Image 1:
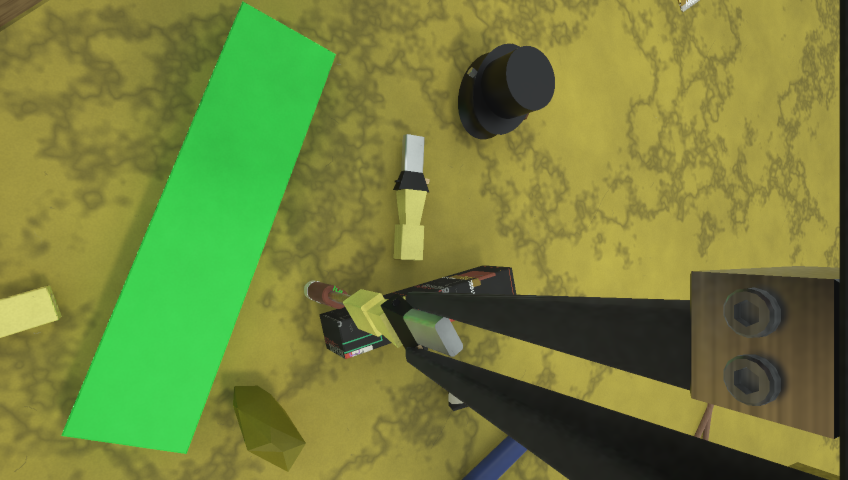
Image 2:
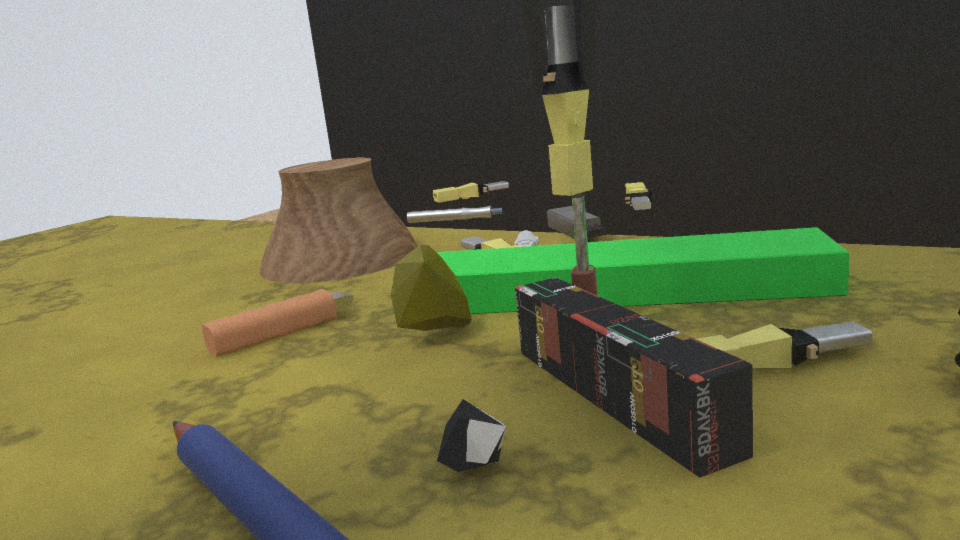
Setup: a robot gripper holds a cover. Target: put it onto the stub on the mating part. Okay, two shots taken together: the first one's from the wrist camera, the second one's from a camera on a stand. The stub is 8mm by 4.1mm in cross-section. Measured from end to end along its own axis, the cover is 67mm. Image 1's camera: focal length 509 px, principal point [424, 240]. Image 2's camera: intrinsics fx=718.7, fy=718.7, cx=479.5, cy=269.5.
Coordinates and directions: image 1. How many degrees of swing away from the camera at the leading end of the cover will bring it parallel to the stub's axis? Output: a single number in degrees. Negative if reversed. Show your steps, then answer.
If it were straight, the cover would be seen about 23° from end-on
It's seen about 23° from end-on
Its rear end leans 23 - 23 = 0°
Final answer: 0
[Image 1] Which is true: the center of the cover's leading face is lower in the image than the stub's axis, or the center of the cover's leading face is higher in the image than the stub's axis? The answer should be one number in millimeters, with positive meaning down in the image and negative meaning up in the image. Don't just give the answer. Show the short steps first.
Leading end at [359, 308], stub at [360, 304]
Gap along the axis ≈ 1.6 mm
Pushed straight on, it lands at [358, 308]
Its miss has a component of 4.6 px down in the image
Scale that way ≈ 2.53 px/mm
Offset = 4.6 / 2.53 = 1.8 mm
Final answer: 1.8
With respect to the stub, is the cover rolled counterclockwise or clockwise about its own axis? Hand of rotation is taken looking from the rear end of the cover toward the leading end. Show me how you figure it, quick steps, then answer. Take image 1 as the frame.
Across its leading end, its midline runs from [350, 315] to [369, 302]
Matched to the stub, that would run from [354, 319] to [365, 298]
So it's rolled about 31° clockwise
Final answer: Clockwise
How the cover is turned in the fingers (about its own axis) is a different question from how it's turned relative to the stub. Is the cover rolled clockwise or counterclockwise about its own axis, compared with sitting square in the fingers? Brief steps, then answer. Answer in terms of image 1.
Across its leading end, its midline runs from [350, 315] to [369, 302]
Square in the fingers, that would run from [348, 309] to [370, 308]
So it's rolled about 31° counterclockwise
Final answer: Counterclockwise
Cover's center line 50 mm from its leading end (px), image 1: [420, 327]
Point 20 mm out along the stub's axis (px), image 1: [380, 310]
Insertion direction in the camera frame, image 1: [-0.49, 0.00, 0.87]
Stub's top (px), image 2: [578, 196]
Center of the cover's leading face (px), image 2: [572, 192]
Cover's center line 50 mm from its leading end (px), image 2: [562, 55]
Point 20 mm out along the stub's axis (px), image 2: [574, 142]
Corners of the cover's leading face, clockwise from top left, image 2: [551, 194], [574, 188], [593, 189], [570, 196]
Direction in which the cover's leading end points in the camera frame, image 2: [0.11, 0.96, 0.27]
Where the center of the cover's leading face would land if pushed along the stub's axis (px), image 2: [573, 196]
